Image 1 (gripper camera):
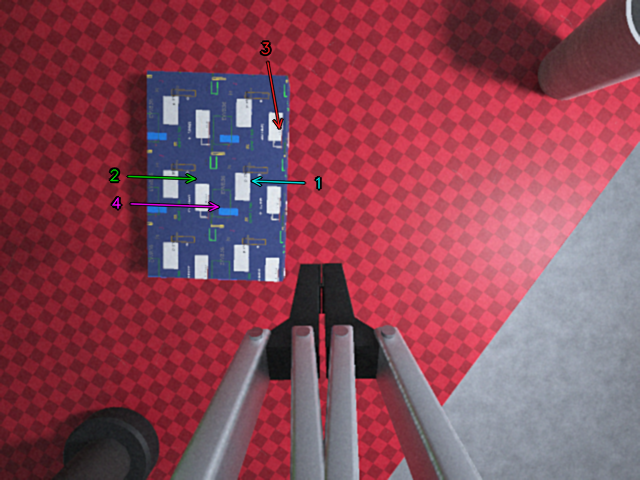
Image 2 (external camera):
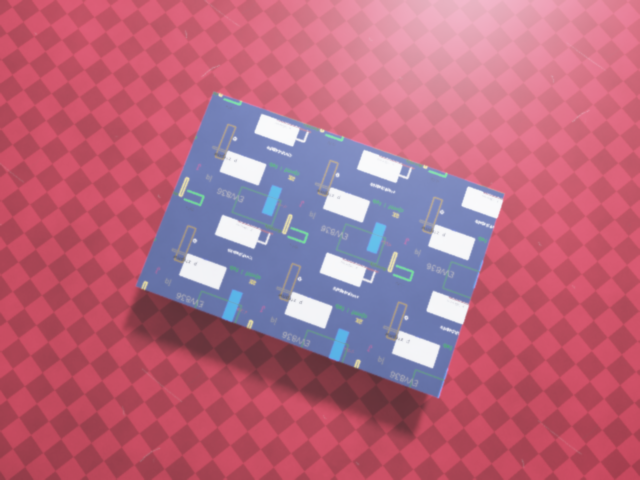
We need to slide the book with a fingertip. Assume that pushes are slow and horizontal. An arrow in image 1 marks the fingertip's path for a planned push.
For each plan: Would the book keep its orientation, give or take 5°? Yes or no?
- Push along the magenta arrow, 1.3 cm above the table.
No
